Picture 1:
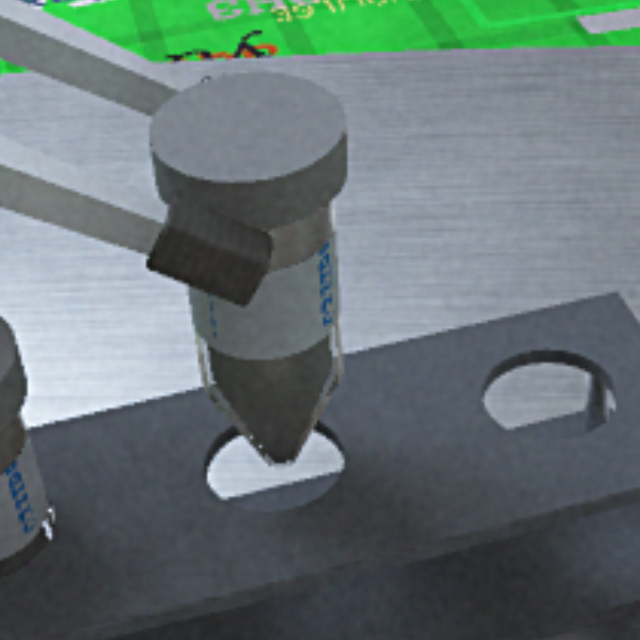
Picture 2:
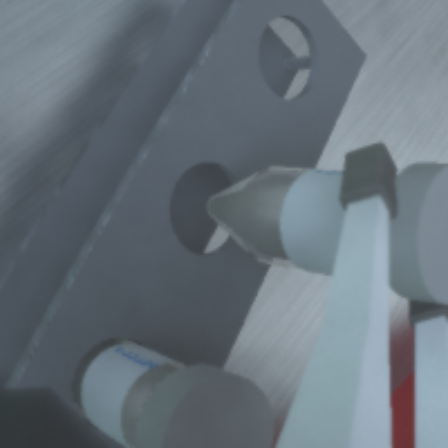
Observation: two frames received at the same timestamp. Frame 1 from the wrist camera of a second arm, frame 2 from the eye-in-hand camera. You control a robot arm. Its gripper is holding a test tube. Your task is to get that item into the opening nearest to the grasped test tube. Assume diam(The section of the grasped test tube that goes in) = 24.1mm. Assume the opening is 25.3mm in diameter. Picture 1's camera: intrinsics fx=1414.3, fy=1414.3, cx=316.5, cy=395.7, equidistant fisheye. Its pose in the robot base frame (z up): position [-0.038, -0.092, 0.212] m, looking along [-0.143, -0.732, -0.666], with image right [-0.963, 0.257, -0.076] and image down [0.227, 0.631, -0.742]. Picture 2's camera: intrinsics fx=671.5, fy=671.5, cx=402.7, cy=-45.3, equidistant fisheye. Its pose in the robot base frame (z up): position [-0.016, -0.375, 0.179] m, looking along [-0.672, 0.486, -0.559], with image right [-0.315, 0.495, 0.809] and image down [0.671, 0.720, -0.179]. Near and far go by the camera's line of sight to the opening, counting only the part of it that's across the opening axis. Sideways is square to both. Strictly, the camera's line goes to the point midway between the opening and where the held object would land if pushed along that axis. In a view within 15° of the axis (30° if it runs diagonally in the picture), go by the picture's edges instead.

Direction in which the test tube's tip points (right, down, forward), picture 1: [0.05, 0.71, 0.70]
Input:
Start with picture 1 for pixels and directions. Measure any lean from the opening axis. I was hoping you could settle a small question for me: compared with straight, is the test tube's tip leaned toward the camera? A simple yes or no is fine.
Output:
No
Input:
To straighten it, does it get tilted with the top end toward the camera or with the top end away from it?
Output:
Top away
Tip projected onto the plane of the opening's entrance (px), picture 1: [281, 460]
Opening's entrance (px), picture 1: [274, 460]
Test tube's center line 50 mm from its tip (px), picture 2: [369, 226]
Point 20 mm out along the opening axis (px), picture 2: [259, 216]
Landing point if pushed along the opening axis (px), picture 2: [212, 206]
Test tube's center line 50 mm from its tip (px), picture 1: [258, 236]
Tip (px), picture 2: [215, 206]
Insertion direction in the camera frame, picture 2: [-0.81, 0.18, 0.56]
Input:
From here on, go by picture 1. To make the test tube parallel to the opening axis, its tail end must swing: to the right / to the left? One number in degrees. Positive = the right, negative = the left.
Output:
-1
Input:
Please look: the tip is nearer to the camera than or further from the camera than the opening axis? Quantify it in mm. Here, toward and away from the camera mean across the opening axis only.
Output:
0 mm
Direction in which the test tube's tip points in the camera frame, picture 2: [-0.84, 0.15, 0.52]
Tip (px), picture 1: [280, 455]
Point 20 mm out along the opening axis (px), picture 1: [262, 376]
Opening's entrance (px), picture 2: [208, 209]
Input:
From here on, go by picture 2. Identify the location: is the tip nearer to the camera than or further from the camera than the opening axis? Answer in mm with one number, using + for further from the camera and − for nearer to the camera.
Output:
1
